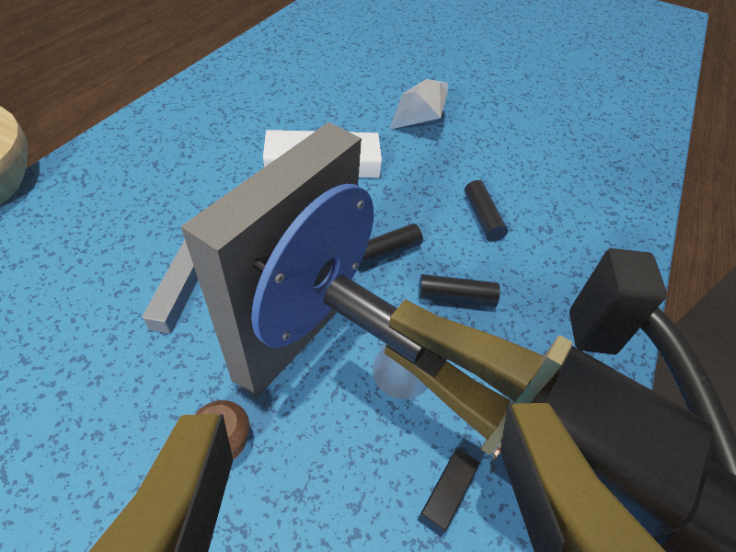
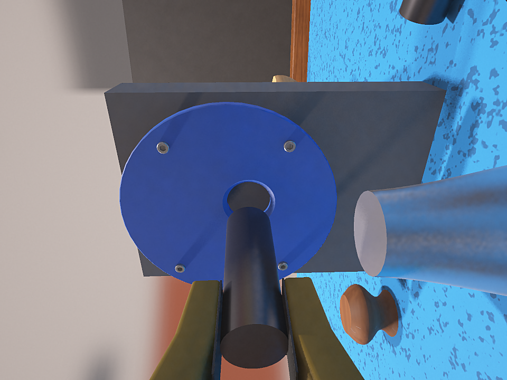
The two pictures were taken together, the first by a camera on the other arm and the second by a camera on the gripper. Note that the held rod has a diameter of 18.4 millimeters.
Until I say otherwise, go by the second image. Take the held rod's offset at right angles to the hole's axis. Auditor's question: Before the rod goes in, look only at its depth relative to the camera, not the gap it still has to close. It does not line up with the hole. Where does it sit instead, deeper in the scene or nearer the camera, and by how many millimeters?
Deeper in the scene, 5 mm
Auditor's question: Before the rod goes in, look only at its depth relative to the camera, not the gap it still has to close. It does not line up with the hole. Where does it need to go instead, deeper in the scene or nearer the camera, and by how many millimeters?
Nearer the camera, 5 mm
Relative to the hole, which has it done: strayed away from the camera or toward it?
away
